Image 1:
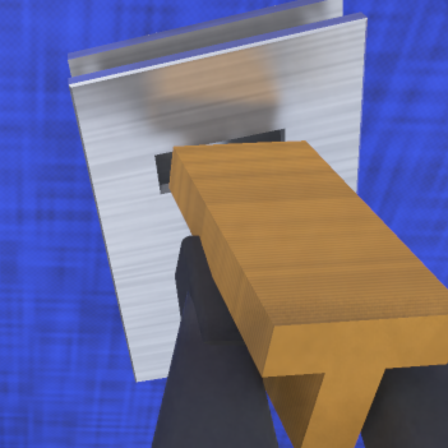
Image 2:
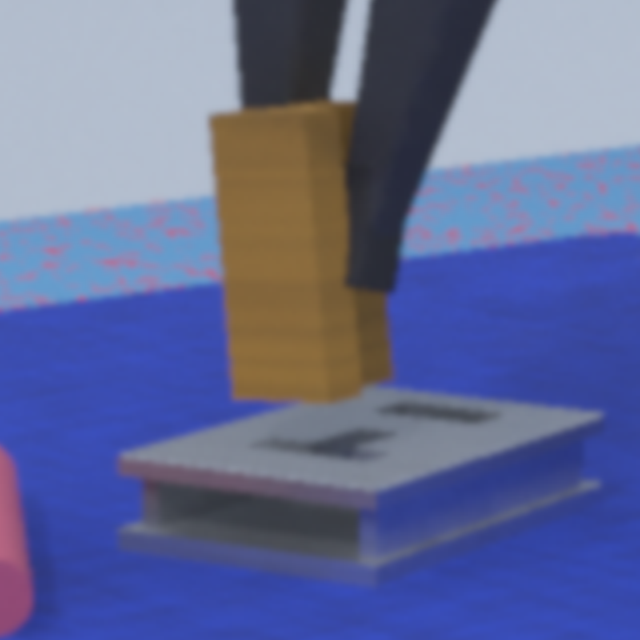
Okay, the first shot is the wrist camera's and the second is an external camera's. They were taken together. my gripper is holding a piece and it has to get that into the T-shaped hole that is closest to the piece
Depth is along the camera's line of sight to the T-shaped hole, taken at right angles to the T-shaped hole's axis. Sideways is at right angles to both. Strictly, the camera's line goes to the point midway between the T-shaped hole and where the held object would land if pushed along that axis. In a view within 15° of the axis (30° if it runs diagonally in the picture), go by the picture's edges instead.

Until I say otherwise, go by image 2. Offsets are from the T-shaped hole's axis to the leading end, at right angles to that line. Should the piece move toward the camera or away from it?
away
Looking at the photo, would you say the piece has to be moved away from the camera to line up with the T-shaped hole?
Yes
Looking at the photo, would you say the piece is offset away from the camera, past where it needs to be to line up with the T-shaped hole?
No
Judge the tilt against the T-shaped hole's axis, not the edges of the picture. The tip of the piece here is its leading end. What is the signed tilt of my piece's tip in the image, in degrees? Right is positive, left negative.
5°
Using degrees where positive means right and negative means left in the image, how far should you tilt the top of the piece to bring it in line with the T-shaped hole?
5°
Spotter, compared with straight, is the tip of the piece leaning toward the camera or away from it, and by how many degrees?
Toward the camera, 3°
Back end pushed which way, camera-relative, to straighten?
Toward the camera.
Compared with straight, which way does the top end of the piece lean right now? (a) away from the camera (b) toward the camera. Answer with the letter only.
a
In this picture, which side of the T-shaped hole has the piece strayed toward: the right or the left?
It has strayed toward the left.
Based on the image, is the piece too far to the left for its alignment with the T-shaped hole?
Yes
